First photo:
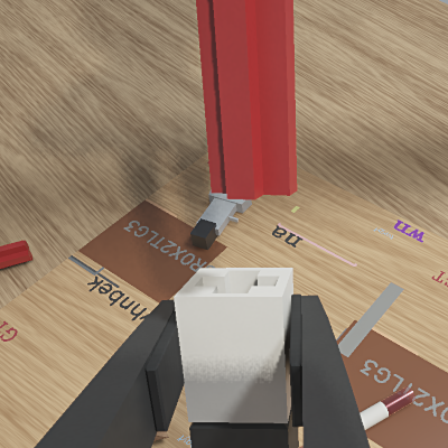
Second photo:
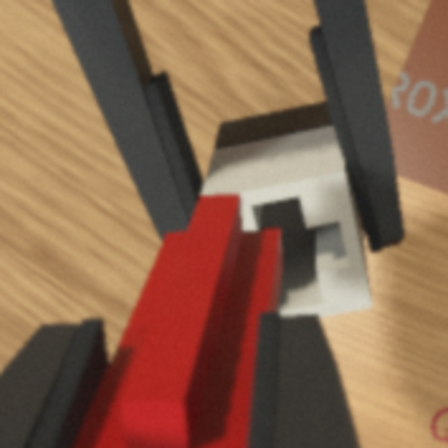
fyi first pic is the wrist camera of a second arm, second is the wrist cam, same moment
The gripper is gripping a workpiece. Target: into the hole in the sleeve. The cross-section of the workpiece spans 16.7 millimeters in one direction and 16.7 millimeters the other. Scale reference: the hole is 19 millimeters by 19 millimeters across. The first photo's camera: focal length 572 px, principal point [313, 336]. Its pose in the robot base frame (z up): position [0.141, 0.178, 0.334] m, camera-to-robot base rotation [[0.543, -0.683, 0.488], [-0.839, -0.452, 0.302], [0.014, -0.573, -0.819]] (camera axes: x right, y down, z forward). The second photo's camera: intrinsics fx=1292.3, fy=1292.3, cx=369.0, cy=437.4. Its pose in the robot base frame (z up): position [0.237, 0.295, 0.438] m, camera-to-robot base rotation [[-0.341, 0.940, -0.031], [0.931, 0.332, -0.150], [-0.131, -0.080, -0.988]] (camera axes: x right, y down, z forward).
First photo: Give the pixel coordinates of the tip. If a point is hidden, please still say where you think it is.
[254, 191]

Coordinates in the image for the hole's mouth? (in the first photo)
[237, 281]

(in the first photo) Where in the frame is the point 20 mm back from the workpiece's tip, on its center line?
[249, 86]

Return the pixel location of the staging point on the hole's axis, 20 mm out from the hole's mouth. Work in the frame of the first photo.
[231, 195]

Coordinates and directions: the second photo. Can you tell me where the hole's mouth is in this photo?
[288, 255]

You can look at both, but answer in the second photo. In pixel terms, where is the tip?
[225, 249]

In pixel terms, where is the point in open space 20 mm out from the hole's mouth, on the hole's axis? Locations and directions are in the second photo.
[286, 298]

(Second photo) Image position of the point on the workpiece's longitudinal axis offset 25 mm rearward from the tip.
[209, 305]

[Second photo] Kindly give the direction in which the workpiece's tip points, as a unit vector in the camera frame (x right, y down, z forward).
[-0.02, -0.42, 0.91]

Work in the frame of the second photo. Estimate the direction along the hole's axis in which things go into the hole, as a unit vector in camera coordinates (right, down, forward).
[-0.04, -0.46, 0.89]

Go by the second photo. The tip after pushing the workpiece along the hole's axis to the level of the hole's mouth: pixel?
[232, 205]

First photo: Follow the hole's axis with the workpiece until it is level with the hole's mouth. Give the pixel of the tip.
[260, 294]

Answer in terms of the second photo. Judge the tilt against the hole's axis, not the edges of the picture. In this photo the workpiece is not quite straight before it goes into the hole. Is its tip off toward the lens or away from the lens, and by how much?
Away from the lens, 1.9°

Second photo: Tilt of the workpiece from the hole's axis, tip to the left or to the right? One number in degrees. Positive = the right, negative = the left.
+1.5

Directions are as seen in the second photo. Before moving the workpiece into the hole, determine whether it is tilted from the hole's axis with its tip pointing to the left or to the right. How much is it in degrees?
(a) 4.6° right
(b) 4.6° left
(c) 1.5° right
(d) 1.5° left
c

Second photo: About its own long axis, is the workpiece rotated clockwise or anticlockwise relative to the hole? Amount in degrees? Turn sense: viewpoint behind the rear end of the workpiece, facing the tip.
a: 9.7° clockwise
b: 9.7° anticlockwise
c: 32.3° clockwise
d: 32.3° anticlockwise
a

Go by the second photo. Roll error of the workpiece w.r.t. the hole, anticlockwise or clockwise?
clockwise

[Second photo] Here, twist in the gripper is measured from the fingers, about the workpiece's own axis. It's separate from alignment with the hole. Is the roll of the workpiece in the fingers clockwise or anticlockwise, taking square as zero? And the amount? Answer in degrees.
0.0°

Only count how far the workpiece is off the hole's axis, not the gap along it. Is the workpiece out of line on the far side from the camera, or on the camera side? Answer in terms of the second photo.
On the camera side, 7.3 mm.

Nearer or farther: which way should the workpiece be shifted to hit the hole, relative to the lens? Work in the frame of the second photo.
Farther
